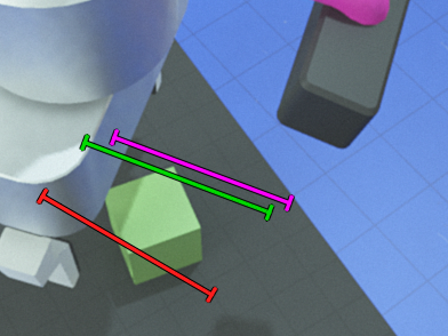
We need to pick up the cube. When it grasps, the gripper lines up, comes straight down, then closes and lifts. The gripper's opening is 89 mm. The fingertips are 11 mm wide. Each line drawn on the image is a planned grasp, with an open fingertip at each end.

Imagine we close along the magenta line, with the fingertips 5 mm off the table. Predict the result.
The fingers miss it, and close on air.
